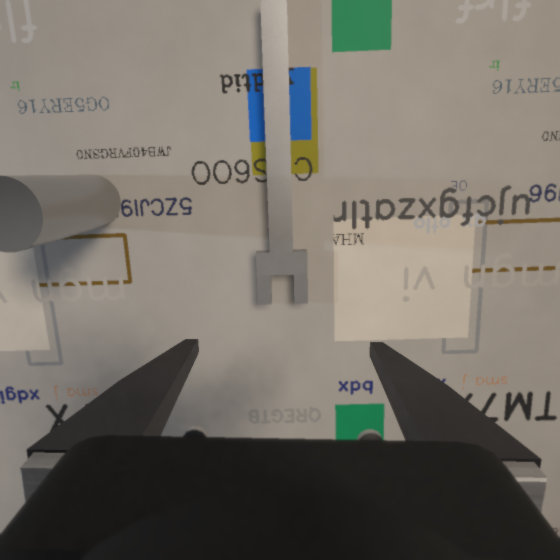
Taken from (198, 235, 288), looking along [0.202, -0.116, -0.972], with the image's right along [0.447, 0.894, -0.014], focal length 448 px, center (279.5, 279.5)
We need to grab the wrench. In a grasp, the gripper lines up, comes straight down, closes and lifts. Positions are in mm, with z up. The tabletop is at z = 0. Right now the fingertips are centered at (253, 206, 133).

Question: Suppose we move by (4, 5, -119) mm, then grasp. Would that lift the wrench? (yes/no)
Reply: no
